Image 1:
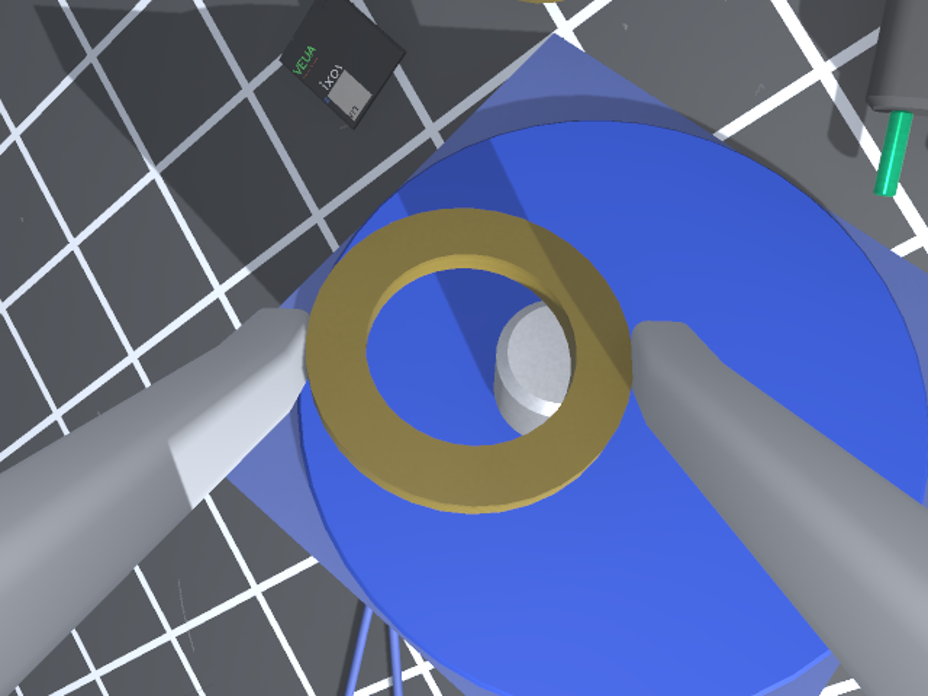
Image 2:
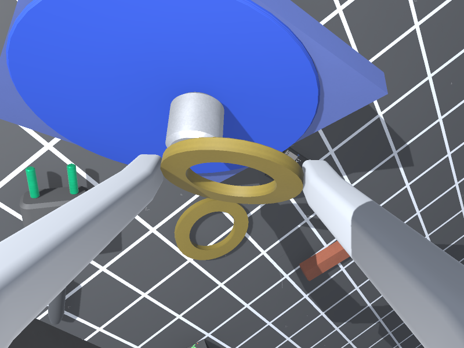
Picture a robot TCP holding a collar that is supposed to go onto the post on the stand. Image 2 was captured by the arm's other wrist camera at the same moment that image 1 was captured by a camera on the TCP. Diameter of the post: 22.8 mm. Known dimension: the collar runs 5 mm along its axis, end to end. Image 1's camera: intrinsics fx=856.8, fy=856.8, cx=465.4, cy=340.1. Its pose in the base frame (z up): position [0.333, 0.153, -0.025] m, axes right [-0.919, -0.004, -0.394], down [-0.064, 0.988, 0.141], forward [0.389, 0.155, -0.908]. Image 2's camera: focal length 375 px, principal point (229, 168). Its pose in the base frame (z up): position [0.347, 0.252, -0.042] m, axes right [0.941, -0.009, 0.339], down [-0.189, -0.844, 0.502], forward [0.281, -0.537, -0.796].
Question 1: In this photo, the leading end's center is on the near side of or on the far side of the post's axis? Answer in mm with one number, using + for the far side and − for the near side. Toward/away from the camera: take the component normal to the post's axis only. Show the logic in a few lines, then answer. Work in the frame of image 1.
Image 1: leading end at (469, 356), post at (560, 352)
Image 2: leading end at (232, 169), post at (193, 150)
Let g be the gap along the axis, d the offset away from image 1's camera, and s the offset to the right in image 1
s ≈ -15.2 mm
In image 1 it looks -4.6 mm out along the axis: 0.37 g + 0.92 d + 0.13 s = -4.6
In image 2 it looks 5.9 mm out along the axis: 0.87 g + 0.49 d + 0.01 s = 5.9
Solving: g = 11.1 mm, d = -7.3 mm
=> -7.3
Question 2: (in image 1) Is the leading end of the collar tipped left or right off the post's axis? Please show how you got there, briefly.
Leading end at (469, 356)
10 mm back along its center line: (475, 329)
If it were straight, that would be at (469, 334)
The difference has a component of 5.9 px right
At about 6.54 px/mm, that's 5.9 / 6.54 = 0.9 mm
Its rear end leans asin(0.9 / 10) = 5° that way, so its leading end points left
=> Left
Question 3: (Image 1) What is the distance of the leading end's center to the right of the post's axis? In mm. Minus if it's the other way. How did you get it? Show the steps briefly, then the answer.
Leading end at (469, 356), post at (560, 352)
Gap along the axis ≈ 11.0 mm
Pushed straight on, it lands at (469, 378)
Its miss has a component of 86.5 px left
Scale that way ≈ 5.68 px/mm
Offset = 86.5 / 5.68 = 15.2 mm
=> -15.2
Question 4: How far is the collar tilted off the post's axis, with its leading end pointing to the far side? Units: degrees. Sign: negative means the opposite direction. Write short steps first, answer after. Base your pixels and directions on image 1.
Leading end at (469, 356)
10 mm back along its center line: (475, 329)
If it were straight, that would be at (469, 334)
The difference has a component of 5.6 px to the far side
At about 6.08 px/mm, that's 5.6 / 6.08 = 0.9 mm
Its rear end leans asin(0.9 / 10) = 5° that way, so its leading end points to the near side
=> -5
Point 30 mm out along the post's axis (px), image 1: (580, 279)
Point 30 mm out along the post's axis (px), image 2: (186, 221)
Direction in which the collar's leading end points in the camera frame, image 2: [0.14, -0.92, 0.38]
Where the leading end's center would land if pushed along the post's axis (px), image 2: (233, 144)
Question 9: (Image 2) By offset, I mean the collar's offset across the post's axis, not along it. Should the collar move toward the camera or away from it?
away
